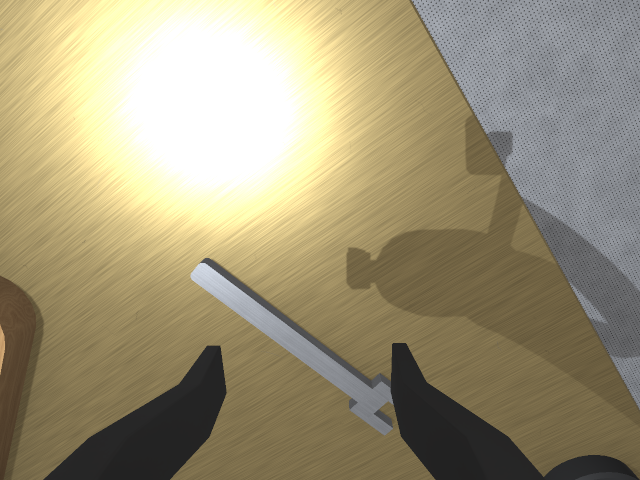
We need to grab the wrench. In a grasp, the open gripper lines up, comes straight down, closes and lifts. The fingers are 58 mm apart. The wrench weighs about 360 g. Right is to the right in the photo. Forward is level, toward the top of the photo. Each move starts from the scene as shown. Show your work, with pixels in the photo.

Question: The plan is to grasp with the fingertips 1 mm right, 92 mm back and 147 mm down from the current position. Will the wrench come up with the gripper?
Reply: Open fingertips: (284, 348) and (355, 347)
Their height above the table: 7 mm
Way in: a finger hits the wrench at (283, 339).
Answer: No

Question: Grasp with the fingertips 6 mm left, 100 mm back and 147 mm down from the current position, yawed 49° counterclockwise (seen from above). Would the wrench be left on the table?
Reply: Open fingertips: (290, 378) and (334, 332)
Their height above the table: 7 mm
Way in: clear.
The fingers overlap it by 4 mm from their tips.
Width at the pads: 18 mm
Once gripped, the pads press on it head-on.
Weight: about 360 g
Center of mass: (314, 353), 1 mm horizontally from the middle of where it's gripped
The pads can hold that.
Answer: No
